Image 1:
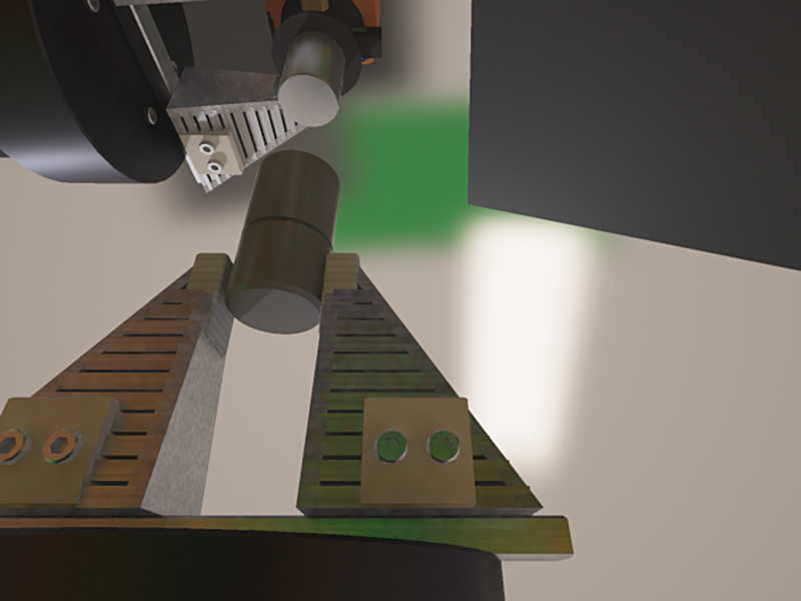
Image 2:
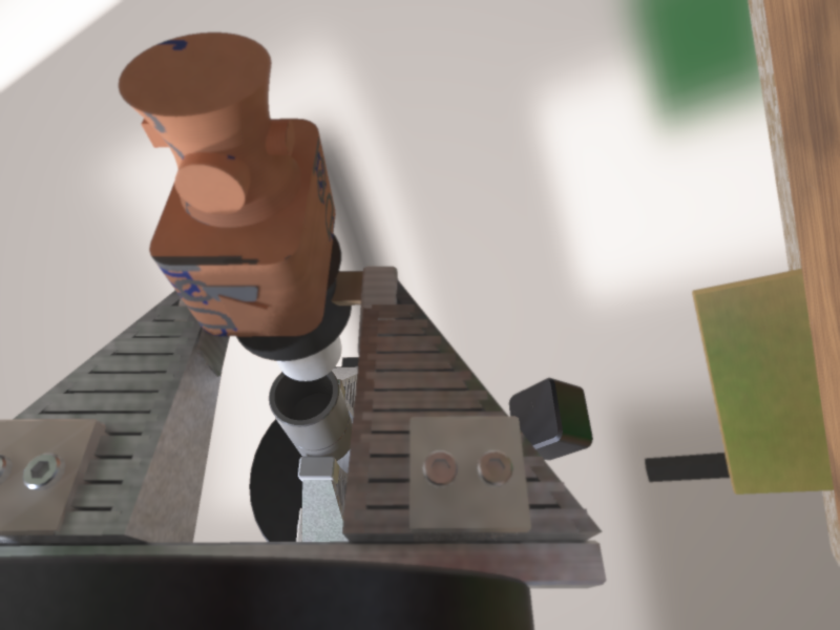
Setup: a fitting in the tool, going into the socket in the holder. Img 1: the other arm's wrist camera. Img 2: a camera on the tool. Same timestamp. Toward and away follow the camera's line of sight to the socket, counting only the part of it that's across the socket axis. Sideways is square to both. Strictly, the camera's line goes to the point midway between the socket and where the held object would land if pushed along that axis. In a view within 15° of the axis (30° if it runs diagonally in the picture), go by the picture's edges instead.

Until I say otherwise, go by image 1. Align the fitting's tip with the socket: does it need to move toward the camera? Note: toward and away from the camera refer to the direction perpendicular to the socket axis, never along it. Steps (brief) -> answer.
Image 1: tip at (308, 102), socket at (299, 181)
Image 2: tip at (310, 352), socket at (303, 392)
Let g be the gap along the axis, d the offset away from image 1's camera, and s the offset to the right in image 1
s ≈ -1.6 mm
In image 1 it looks 21.5 mm out along the axis: 0.71 g - 0.71 d - 0.01 s = 21.5
In image 2 it looks 5.9 mm across the axis (right is positive): -0.98 d + 0.21 s = 5.9
Solving: g = 23.9 mm, d = -6.4 mm
So: no
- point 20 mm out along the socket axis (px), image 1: (308, 131)
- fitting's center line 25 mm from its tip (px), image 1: (319, 51)
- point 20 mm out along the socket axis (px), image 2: (288, 361)
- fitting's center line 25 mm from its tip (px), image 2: (287, 297)
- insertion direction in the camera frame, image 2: [0.01, 0.54, 0.84]
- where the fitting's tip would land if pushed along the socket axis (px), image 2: (325, 390)
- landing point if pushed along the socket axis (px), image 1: (296, 162)
